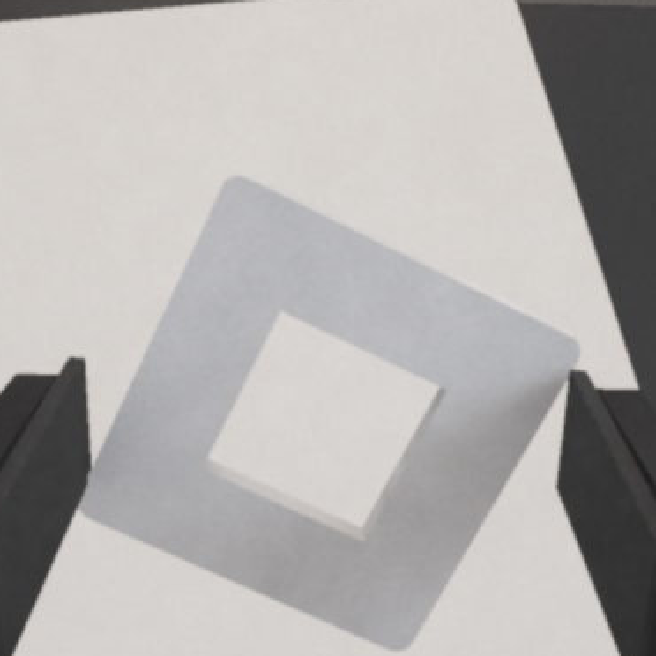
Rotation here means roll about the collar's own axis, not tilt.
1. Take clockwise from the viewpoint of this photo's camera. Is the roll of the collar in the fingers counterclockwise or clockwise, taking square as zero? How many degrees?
Clockwise, 25°
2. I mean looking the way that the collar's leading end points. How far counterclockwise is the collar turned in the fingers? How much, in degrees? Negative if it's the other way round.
-25
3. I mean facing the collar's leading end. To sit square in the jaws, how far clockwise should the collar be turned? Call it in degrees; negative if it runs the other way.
+25
